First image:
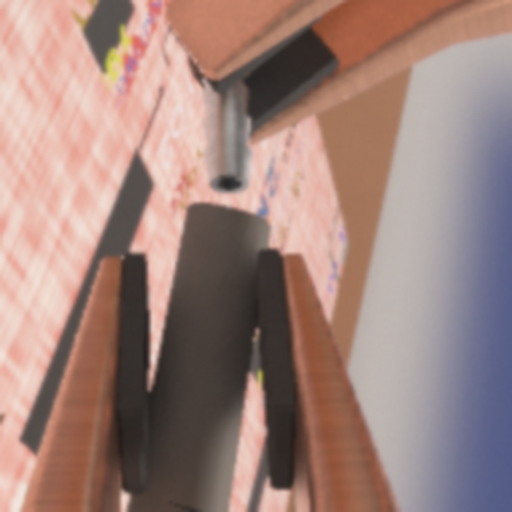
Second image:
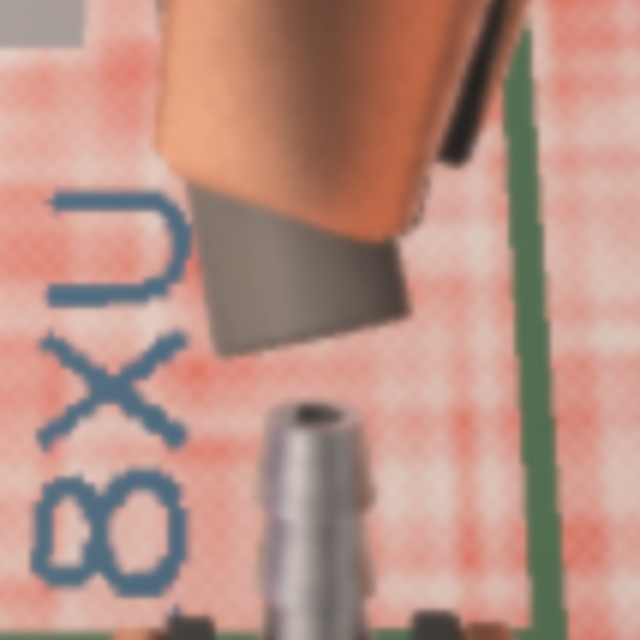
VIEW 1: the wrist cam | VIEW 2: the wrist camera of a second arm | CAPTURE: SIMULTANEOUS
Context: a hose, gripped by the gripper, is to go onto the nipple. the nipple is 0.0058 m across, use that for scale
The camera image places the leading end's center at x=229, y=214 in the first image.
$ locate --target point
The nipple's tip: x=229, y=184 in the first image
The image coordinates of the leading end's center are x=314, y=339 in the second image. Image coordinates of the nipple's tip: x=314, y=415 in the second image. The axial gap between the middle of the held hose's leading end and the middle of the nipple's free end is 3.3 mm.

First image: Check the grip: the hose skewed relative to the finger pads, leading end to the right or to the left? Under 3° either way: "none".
right

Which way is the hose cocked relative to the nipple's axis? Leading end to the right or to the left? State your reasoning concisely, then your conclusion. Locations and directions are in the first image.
Leading end at x=229, y=214
20 mm back along its center line: x=190, y=438
If it were straight, that would be at x=239, y=433
The difference has a component of 50.2 px to the left
At about 10.51 px/mm, that's 50.2 / 10.51 = 4.8 mm
Its back end leans asin(4.8 / 20) = 14° that way, so its leading end points to the right
Final answer: right

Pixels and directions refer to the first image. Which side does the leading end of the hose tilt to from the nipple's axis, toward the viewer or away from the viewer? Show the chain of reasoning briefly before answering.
If it were straight, the hose would be seen about 65° from end-on
It's seen about 80° from end-on
Its back end leans 80 - 65 = 15° away from the viewer, so its leading end points toward the viewer
Final answer: toward
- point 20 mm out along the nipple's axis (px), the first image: x=239, y=392
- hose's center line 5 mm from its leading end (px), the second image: x=293, y=225
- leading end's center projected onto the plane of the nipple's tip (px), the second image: x=314, y=414
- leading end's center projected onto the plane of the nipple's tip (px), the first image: x=228, y=184
